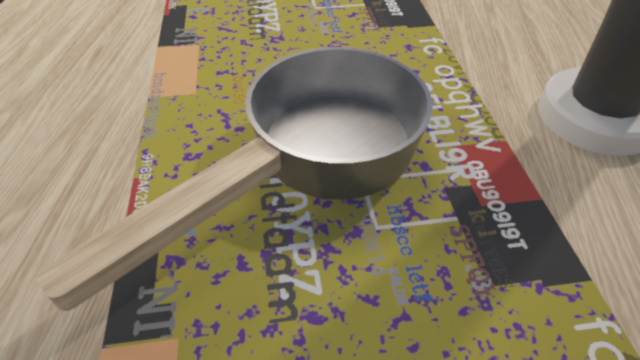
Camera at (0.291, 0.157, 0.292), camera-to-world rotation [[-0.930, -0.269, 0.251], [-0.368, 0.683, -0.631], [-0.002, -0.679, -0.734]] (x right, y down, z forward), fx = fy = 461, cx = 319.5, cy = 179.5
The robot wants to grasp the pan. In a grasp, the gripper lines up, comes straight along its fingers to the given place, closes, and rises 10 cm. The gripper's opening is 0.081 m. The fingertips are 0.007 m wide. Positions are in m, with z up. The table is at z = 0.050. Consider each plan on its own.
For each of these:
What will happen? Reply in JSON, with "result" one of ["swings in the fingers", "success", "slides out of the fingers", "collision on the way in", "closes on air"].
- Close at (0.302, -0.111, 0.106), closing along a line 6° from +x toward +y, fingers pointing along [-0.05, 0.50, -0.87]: {"result": "closes on air"}
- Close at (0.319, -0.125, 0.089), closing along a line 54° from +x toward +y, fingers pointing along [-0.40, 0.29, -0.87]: {"result": "swings in the fingers"}
